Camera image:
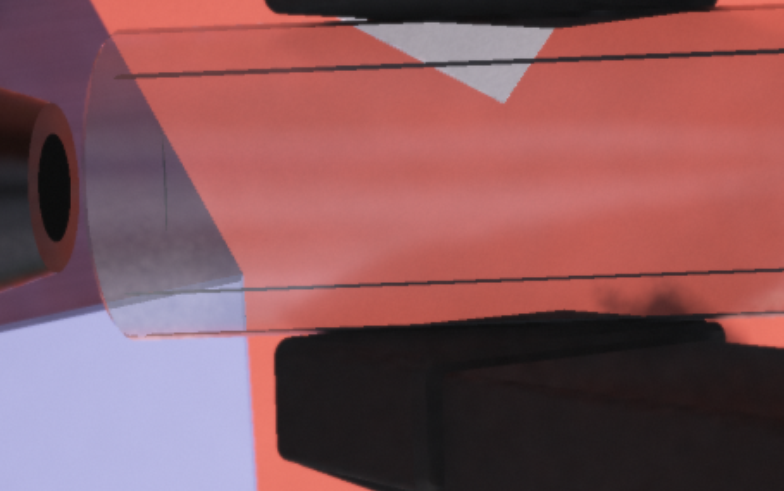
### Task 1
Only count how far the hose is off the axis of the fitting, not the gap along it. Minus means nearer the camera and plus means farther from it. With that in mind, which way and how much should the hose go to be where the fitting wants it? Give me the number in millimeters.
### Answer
-2 mm

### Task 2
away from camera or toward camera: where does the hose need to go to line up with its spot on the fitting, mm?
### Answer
toward camera, 2 mm
